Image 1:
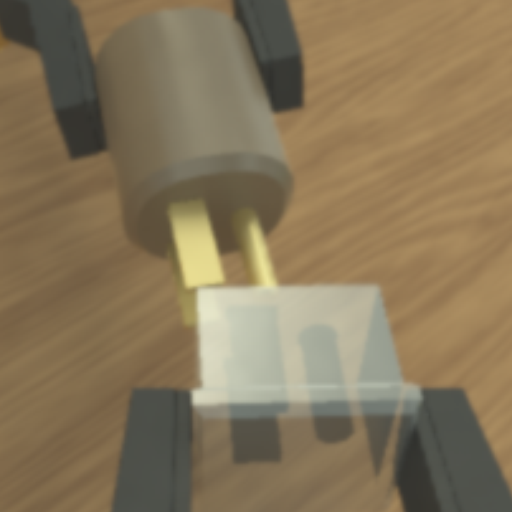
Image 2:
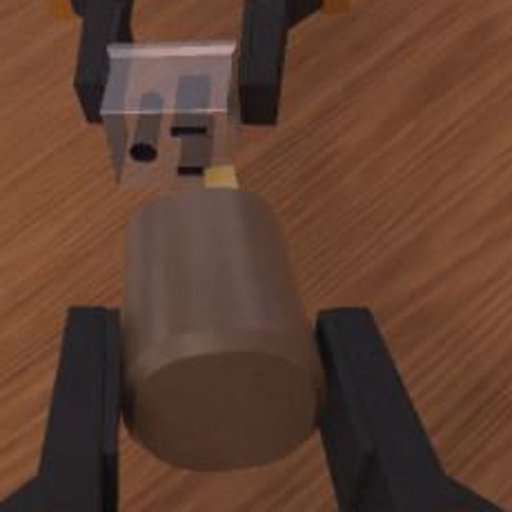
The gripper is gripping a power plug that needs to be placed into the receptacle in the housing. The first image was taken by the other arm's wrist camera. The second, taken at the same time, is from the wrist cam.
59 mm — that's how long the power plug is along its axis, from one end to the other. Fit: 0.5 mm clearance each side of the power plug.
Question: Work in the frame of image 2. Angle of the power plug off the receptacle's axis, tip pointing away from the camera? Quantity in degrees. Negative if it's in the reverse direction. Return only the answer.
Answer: +14
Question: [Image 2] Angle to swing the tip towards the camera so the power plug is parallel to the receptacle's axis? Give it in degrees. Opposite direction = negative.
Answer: +14
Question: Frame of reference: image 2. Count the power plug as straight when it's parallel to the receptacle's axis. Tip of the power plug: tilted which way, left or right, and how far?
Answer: 7° to the left
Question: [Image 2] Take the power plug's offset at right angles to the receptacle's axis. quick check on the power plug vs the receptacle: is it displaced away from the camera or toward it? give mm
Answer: away from the camera, 1.5 mm
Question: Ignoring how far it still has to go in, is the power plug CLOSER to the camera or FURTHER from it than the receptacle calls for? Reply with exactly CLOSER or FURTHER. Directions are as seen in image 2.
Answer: FURTHER
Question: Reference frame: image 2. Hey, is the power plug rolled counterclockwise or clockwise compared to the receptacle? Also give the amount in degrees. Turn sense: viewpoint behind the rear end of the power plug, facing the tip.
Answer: 0°
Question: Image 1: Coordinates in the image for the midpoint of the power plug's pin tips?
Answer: x=233, y=303
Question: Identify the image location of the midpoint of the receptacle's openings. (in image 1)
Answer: x=281, y=338
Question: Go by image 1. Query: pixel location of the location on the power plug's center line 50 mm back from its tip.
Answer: x=178, y=91
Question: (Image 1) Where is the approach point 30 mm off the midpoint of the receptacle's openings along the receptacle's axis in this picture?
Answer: x=263, y=213
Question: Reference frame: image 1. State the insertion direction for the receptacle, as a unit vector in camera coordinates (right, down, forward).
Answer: [0.03, 0.67, -0.74]
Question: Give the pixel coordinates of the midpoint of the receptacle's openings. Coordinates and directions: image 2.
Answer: x=168, y=153
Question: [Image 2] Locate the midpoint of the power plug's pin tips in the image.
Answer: x=197, y=195
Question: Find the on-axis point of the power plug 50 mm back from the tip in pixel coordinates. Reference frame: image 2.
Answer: x=219, y=369
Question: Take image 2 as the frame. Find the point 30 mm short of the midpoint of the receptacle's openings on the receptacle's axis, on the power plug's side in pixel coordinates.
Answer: x=153, y=259
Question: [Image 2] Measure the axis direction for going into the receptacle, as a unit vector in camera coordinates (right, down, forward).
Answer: [0.12, -0.71, 0.70]
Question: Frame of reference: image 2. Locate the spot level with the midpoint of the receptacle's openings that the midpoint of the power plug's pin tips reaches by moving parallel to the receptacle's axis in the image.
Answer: x=200, y=161
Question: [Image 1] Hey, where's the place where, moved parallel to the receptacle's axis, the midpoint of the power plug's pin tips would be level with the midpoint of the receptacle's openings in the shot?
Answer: x=237, y=350
